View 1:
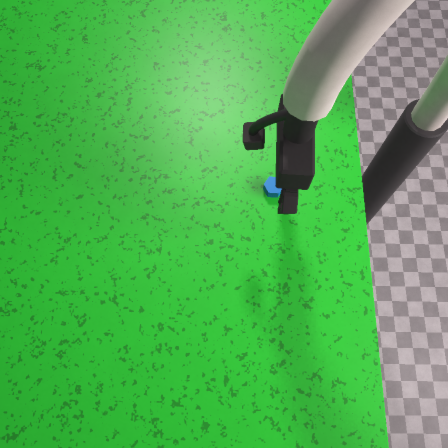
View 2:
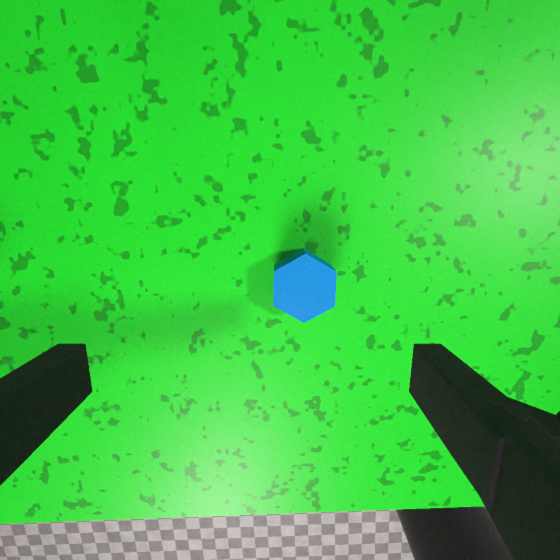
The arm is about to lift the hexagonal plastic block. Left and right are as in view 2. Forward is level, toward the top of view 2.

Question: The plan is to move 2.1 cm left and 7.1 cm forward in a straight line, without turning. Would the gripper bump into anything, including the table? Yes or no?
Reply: No
